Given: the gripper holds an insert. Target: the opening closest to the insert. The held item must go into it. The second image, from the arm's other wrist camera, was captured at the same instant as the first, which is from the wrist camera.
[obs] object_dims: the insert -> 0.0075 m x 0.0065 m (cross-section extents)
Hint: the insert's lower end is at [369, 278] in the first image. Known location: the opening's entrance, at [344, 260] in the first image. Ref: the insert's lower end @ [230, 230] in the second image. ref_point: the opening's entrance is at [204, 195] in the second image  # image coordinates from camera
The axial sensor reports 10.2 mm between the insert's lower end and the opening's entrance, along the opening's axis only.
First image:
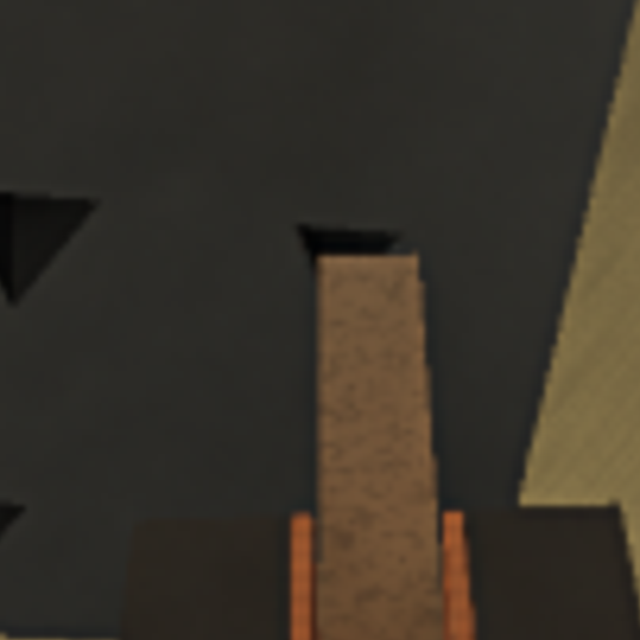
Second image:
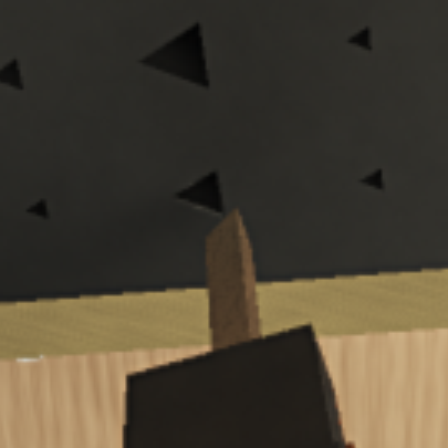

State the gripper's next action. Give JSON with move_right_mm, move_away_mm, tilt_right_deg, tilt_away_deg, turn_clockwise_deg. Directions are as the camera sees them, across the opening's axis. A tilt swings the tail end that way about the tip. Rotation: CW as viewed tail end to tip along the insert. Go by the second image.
{"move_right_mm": -4.5, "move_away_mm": 0.5, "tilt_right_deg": -3, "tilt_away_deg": 7, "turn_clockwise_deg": 11}
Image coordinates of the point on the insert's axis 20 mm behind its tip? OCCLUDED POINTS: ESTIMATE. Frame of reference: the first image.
[374, 407]
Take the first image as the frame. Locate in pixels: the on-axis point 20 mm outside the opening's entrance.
[372, 398]
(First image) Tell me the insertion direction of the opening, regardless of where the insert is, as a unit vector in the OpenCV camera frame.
[-0.12, -0.53, 0.84]
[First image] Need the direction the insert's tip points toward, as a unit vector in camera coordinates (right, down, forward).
[-0.02, -0.46, 0.89]
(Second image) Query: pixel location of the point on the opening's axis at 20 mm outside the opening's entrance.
[201, 269]
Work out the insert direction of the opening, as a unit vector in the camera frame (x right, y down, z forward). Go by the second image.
[0.08, -0.44, 0.89]
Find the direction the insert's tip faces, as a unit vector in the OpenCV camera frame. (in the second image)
[0.03, -0.33, 0.94]
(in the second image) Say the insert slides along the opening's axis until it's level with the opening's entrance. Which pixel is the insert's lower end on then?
[231, 193]
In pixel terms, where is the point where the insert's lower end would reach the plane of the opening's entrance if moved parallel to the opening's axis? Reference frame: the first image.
[355, 212]
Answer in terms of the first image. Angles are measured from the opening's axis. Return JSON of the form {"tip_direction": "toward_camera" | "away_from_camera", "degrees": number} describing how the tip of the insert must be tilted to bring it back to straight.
{"tip_direction": "toward_camera", "degrees": 6}
